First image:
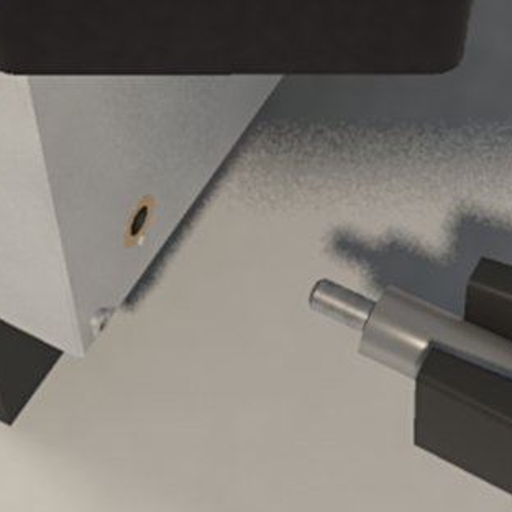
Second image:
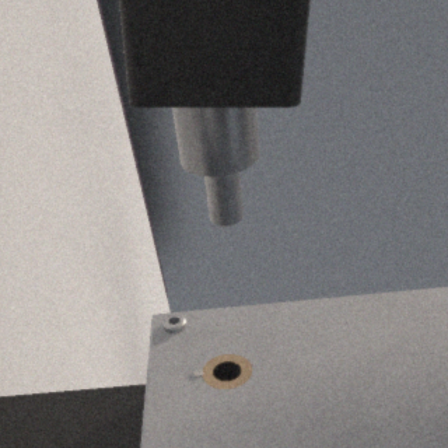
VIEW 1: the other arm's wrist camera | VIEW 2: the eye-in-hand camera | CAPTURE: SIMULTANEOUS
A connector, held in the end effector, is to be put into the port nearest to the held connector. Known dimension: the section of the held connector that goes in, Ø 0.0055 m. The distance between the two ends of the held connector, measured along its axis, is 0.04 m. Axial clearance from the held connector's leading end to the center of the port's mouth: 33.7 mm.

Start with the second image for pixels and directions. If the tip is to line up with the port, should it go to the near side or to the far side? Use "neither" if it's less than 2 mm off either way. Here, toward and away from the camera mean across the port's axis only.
neither

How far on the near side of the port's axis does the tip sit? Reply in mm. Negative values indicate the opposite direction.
0.3

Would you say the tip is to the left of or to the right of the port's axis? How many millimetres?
Right, 3.3 mm

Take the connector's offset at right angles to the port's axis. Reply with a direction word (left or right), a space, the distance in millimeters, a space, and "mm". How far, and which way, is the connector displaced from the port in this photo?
right 3.3 mm
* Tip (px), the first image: (313, 291)
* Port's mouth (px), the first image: (138, 220)
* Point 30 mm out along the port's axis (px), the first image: (292, 293)
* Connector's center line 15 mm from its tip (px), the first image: (397, 330)
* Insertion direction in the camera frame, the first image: [-0.87, -0.41, 0.28]
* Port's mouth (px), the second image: (227, 371)
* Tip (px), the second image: (227, 220)
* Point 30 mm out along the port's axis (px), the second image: (209, 241)
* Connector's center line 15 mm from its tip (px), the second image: (217, 130)
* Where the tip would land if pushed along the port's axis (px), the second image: (243, 370)
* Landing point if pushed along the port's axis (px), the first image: (138, 209)

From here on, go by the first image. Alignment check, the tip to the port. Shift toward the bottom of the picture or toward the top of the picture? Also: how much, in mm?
Down, 1.7 mm
